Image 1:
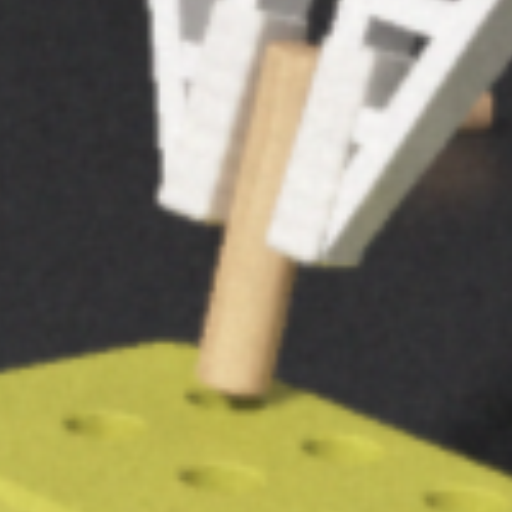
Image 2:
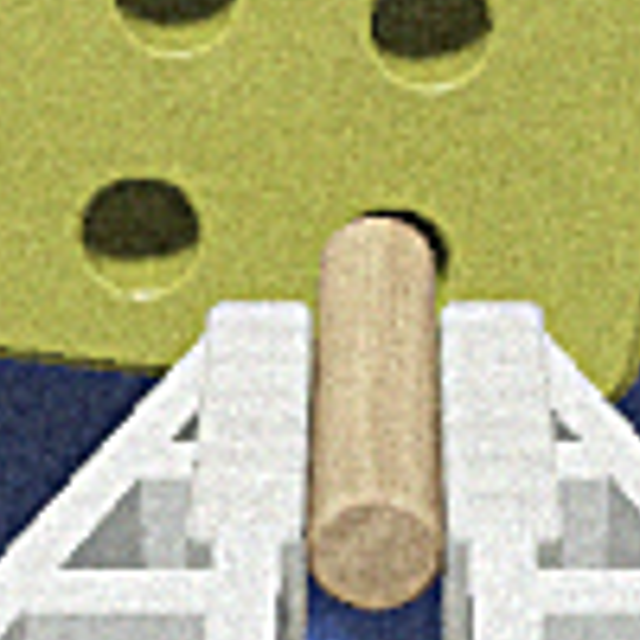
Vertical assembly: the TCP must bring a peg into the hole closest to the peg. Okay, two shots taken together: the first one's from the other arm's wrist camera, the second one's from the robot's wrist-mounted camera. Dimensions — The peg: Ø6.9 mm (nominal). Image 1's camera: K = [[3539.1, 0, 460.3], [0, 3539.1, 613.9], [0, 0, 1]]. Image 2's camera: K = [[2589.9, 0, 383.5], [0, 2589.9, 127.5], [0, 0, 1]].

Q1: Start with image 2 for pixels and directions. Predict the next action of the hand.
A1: Swing the peg's rear end 5 deg to the right and 5 deg toward the viewer, pivoting on its tip. Shift the peg 0.8 mm to the right and 1.0 mm away from the viewer. Then slide it straight in.
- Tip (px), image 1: [231, 385]
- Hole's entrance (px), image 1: [226, 398]
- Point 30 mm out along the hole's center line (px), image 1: [257, 82]
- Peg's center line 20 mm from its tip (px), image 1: [277, 177]
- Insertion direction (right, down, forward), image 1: [-0.12, 0.92, 0.37]
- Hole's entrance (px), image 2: [391, 269]
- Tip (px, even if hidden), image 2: [376, 266]
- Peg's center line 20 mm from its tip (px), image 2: [375, 433]
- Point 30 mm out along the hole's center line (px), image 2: [434, 477]
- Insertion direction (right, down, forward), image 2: [-0.07, -0.29, 0.95]
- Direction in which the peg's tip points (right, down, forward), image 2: [0.00, -0.39, 0.92]
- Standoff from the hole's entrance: 1.8 mm
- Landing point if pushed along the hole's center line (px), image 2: [374, 256]
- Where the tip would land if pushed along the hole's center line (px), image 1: [229, 403]
